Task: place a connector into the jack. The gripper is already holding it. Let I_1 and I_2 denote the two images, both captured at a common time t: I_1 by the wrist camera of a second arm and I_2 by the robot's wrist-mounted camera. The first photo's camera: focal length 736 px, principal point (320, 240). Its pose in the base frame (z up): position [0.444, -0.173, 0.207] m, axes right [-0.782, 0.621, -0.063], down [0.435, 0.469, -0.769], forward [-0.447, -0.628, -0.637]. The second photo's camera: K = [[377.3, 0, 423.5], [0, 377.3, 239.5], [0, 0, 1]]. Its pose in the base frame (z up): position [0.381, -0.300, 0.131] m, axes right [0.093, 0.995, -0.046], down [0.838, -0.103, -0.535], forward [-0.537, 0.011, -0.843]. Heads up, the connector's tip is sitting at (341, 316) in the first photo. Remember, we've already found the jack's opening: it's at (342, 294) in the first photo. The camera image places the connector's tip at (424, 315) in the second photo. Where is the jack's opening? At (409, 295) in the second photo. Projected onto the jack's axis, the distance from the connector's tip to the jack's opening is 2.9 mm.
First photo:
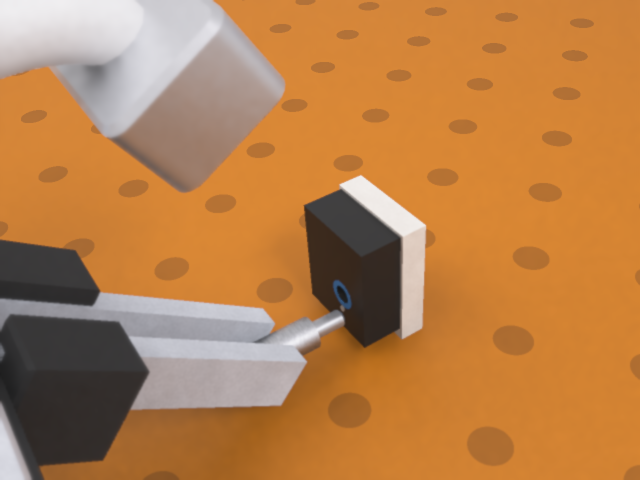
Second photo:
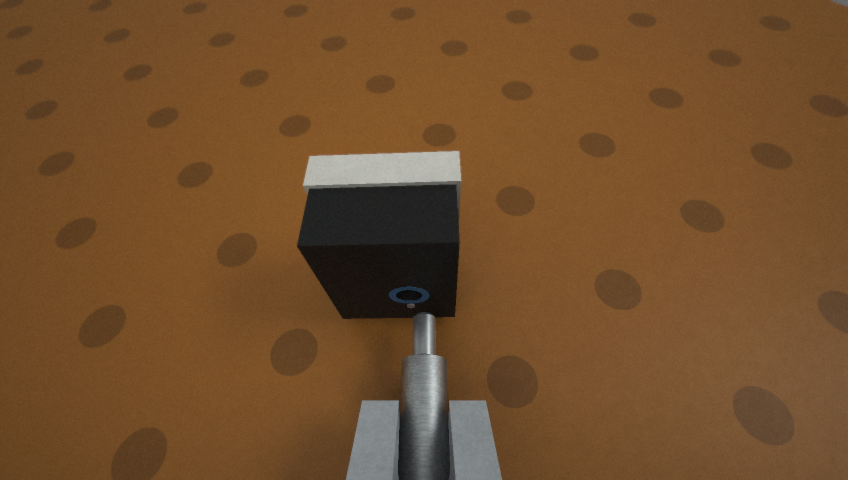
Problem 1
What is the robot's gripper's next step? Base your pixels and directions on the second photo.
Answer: Move the connector 3.7 mm to the left and 5.1 mm toward the viewer. Then push it straight in.
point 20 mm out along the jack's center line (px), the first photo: (287, 322)
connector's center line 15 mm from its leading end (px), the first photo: (300, 337)
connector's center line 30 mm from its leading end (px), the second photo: (423, 457)
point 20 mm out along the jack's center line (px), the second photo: (407, 384)
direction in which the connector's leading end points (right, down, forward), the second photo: [0.00, -0.84, 0.55]
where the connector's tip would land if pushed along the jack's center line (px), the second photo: (424, 304)
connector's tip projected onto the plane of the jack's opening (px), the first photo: (349, 312)

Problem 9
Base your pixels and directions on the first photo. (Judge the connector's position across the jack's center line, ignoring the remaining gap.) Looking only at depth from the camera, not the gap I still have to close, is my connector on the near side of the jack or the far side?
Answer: It's on the far side.

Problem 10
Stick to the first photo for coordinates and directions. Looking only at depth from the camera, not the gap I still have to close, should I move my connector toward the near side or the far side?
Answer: Toward the near side.

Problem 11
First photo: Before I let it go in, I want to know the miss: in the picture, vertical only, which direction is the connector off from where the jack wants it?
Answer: Down

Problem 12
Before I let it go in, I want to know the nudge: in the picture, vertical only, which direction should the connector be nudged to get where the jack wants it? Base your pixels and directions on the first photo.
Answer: Up
